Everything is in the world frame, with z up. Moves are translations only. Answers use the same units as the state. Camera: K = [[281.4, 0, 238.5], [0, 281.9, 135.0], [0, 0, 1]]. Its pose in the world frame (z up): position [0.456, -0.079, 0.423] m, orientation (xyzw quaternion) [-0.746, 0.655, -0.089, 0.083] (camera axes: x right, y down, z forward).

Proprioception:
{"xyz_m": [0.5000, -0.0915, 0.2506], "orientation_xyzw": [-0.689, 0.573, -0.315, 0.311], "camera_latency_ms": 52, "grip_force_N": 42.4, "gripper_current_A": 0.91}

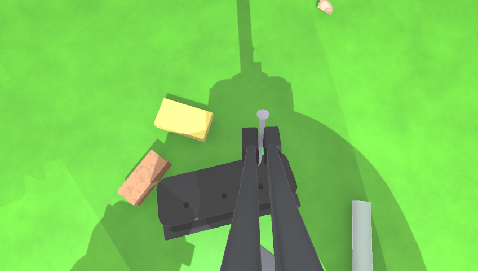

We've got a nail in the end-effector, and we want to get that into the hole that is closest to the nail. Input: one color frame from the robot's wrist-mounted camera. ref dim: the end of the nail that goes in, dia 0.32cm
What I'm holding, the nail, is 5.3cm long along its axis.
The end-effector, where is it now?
[0.5000, -0.0915, 0.2506]

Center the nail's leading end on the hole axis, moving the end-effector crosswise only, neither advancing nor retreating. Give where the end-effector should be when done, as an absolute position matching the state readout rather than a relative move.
[0.4983, -0.0937, 0.2514]

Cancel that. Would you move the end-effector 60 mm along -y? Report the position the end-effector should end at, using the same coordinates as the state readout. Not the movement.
[0.5000, -0.1515, 0.2506]

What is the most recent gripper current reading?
0.91 A
